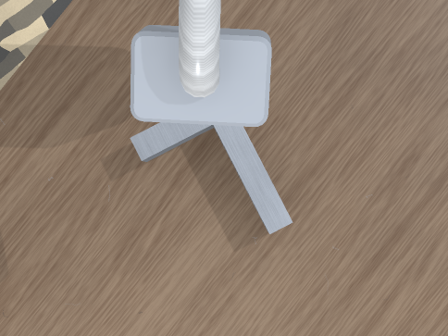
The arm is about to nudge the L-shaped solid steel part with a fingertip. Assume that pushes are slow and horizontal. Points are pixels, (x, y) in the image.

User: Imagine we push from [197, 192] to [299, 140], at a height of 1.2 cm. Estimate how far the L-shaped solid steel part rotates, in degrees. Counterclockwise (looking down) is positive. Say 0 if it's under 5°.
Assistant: 41
